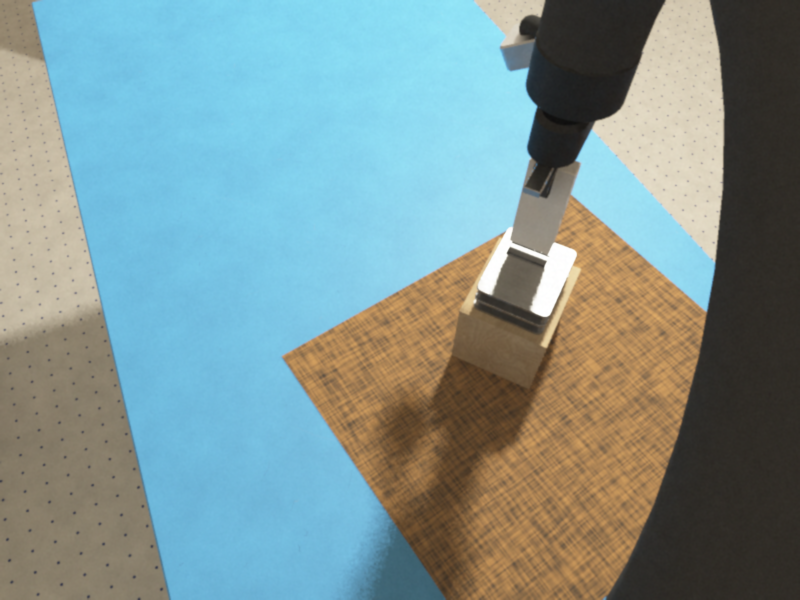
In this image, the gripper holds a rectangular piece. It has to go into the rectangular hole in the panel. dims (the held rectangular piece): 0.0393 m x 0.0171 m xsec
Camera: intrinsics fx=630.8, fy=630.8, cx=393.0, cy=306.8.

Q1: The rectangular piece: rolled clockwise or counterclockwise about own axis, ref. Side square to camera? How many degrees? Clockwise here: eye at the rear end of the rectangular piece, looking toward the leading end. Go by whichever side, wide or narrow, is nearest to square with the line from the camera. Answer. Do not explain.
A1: Clockwise, 8°
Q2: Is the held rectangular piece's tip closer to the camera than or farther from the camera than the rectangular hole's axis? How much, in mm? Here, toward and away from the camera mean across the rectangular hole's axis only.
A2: Closer, 0.3 mm
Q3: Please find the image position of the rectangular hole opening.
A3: [527, 255]
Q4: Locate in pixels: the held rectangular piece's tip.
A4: [531, 242]
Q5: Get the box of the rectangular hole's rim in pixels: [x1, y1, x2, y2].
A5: [505, 241, 550, 269]
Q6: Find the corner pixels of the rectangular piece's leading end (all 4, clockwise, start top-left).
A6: [516, 230], [552, 244], [547, 254], [510, 240]
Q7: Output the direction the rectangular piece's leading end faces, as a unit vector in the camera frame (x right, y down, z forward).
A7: [-0.01, 0.56, 0.83]
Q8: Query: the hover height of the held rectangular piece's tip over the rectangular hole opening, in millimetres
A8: 19.5 mm
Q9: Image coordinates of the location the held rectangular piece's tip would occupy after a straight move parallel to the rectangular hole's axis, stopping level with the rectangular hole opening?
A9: [527, 255]
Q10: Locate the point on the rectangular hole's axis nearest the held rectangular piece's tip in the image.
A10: [531, 242]
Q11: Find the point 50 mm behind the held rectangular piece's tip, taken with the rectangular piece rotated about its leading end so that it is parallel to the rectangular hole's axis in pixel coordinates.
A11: [542, 206]
